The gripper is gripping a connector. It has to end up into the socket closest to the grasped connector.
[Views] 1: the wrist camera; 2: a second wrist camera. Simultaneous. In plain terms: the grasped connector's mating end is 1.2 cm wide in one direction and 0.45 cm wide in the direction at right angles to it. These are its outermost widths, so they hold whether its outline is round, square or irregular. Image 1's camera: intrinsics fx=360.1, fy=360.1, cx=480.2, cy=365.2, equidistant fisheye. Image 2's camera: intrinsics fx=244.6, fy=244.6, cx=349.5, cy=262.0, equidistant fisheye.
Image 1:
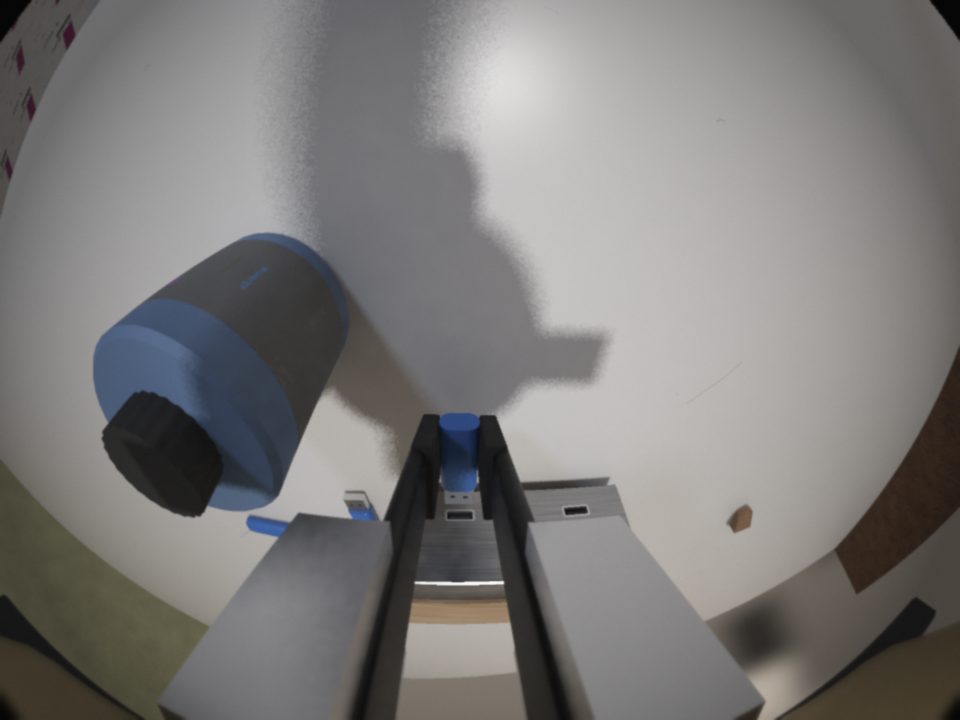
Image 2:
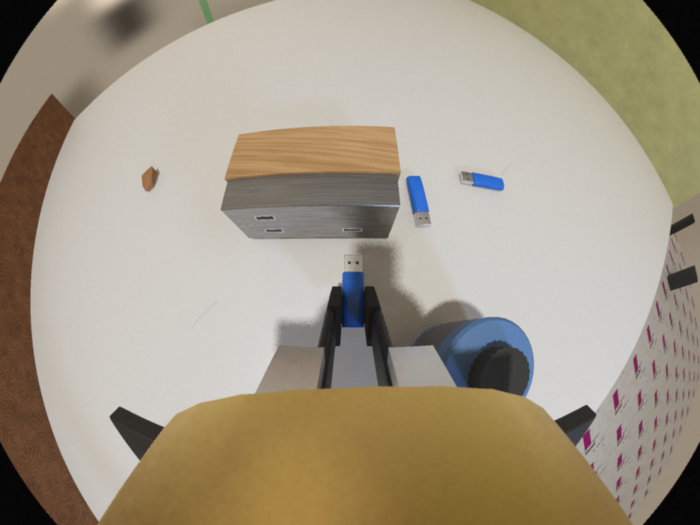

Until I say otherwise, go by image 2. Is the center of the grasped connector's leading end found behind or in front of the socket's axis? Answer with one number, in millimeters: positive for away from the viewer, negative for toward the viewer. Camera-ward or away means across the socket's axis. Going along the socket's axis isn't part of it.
-5

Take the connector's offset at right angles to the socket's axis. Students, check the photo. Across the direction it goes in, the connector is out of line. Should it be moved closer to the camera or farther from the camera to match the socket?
Farther

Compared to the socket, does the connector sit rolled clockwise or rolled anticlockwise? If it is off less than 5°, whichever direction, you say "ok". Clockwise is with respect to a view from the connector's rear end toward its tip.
ok

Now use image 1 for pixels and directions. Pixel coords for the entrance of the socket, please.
(460, 515)

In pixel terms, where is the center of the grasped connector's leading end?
(459, 500)

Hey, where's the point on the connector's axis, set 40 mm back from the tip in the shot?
(459, 436)

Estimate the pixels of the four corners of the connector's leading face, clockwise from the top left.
(445, 495), (472, 495), (473, 504), (444, 504)

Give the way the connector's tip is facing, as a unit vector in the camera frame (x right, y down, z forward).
[-0.05, 0.82, 0.57]

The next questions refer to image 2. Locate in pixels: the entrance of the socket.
(352, 230)

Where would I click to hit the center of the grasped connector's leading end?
(353, 255)

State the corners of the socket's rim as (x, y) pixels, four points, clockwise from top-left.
(343, 228), (361, 228), (361, 231), (343, 231)

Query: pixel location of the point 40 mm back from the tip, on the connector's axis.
(353, 315)

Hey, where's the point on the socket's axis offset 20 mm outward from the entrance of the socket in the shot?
(352, 256)

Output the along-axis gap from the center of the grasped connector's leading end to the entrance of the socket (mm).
20 mm

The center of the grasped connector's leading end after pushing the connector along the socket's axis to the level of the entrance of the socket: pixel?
(353, 227)

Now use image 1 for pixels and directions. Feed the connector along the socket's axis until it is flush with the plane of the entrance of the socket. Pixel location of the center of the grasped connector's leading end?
(459, 523)

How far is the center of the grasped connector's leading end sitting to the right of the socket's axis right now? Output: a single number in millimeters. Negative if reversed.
0
